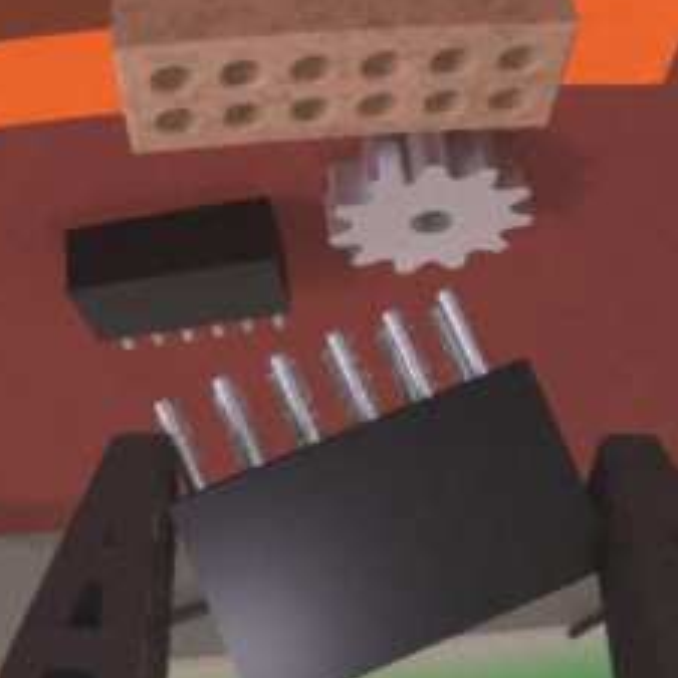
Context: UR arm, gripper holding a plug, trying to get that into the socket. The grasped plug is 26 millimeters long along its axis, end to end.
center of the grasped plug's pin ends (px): (307, 353)
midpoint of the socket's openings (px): (347, 89)
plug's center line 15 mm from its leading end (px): (377, 515)
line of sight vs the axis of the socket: 53 deg
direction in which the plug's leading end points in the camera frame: [-0.39, -0.91, 0.12]
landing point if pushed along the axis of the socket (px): (294, 236)
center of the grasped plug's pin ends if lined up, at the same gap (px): (366, 221)
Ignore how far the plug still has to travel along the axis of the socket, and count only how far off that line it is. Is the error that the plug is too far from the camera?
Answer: Yes
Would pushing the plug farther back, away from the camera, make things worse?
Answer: Yes
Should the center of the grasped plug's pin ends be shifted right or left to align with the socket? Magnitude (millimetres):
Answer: 5.7 mm right
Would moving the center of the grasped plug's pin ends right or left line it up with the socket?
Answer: right
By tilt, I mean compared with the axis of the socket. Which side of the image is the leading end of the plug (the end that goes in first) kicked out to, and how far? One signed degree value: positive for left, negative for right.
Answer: 17°
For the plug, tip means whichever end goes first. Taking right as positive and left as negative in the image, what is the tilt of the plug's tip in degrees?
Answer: -17°
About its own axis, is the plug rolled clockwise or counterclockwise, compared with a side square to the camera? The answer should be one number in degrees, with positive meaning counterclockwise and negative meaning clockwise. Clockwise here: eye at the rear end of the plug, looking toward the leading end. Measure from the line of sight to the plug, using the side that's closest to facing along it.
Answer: -9
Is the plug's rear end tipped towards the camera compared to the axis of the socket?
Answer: no
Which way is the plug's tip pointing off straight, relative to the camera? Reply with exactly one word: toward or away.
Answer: toward
